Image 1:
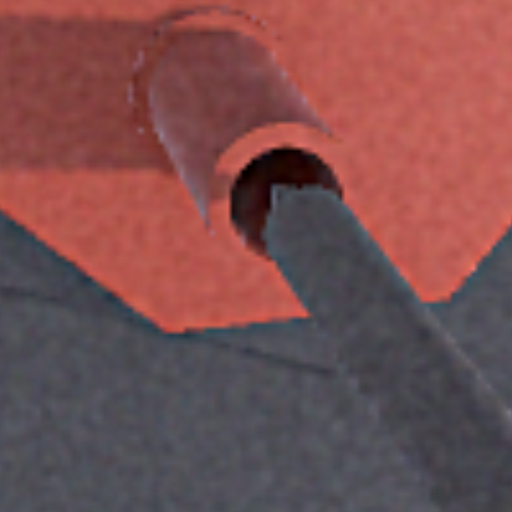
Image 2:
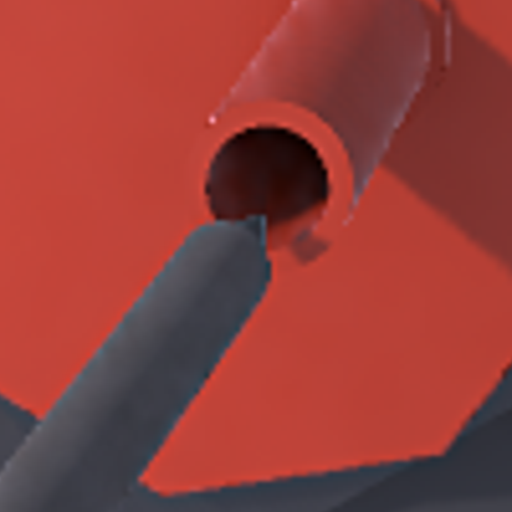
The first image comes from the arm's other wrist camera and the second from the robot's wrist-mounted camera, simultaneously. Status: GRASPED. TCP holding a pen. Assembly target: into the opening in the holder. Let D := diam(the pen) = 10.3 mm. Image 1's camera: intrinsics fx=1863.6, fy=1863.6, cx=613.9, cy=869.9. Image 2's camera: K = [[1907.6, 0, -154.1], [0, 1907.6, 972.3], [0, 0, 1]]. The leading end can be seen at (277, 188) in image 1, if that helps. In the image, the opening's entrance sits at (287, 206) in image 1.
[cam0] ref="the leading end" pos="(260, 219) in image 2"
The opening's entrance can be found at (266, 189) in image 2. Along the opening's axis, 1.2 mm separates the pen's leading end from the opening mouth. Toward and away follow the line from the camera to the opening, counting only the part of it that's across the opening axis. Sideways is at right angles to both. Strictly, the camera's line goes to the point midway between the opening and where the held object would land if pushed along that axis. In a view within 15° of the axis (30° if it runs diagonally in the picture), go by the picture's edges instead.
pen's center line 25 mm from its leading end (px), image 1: (334, 267)
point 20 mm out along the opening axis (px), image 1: (325, 265)
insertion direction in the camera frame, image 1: [-0.34, -0.59, 0.74]
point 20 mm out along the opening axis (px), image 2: (219, 266)
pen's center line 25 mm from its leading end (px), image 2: (195, 308)
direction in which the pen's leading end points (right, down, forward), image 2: [0.41, -0.62, 0.67]
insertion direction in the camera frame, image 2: [0.39, -0.66, 0.65]
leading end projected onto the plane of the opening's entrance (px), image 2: (263, 214)
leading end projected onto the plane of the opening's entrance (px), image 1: (275, 184)
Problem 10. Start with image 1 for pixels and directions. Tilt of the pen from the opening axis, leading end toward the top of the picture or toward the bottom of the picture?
up
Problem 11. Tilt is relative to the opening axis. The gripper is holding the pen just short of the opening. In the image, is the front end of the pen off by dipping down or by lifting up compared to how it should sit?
up
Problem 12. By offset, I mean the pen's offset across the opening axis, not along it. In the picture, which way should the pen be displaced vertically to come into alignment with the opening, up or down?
Down
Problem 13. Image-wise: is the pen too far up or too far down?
Too far up
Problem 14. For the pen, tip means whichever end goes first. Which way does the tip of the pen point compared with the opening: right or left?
Left
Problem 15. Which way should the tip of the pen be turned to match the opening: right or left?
Right
